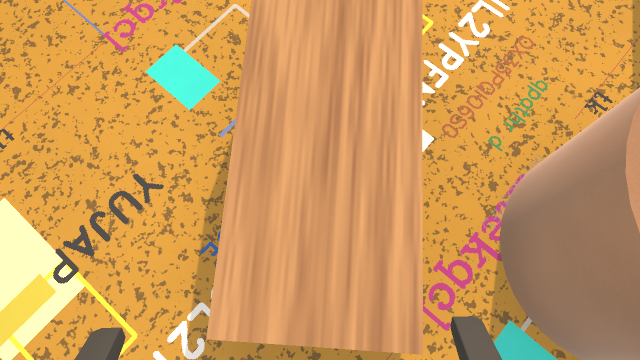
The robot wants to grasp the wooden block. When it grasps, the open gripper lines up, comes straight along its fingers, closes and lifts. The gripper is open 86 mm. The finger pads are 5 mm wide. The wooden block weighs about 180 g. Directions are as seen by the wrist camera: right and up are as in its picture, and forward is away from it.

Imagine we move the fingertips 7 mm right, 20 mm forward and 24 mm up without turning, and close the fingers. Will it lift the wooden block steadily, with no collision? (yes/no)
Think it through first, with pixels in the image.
Open fingertips: (176, 233) and (457, 224)
Their height above the table: 44 mm
Way in: clear.
Between the pads: nothing. They close 5 mm to the side of it.
Answer: no
